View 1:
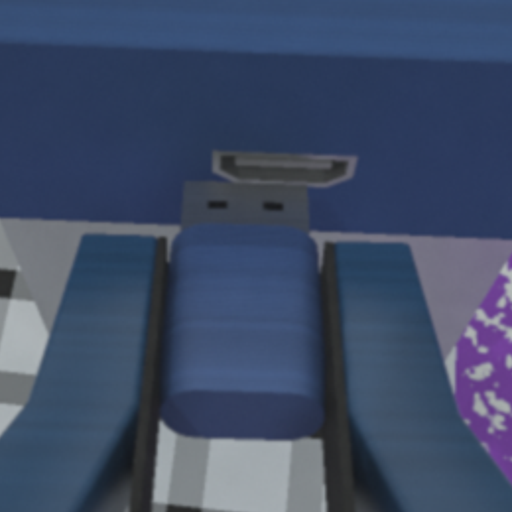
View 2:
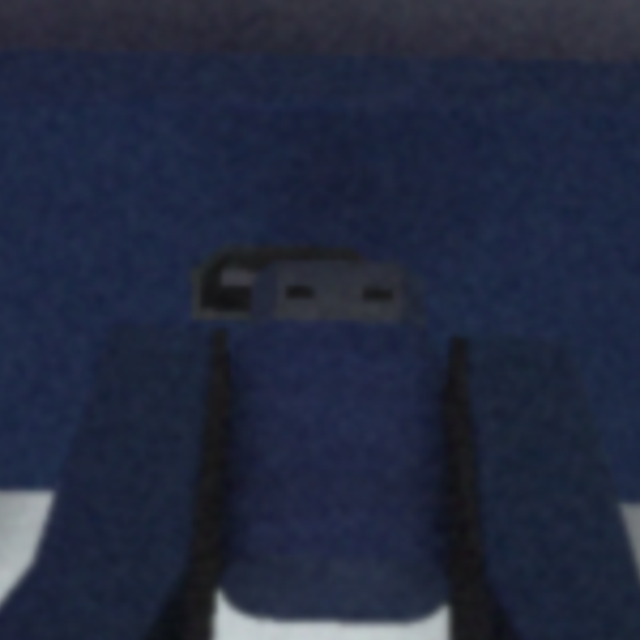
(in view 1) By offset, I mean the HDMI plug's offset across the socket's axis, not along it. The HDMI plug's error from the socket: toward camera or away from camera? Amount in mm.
Away from camera, 1.4 mm.
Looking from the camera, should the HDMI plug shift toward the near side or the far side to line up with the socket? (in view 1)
Near side
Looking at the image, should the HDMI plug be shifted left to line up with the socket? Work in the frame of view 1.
No
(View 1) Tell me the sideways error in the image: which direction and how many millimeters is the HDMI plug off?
Left, 4.3 mm
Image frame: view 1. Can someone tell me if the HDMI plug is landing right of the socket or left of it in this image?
It's landing left of it.
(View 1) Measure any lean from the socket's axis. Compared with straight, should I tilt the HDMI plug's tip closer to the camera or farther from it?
Closer to the camera.
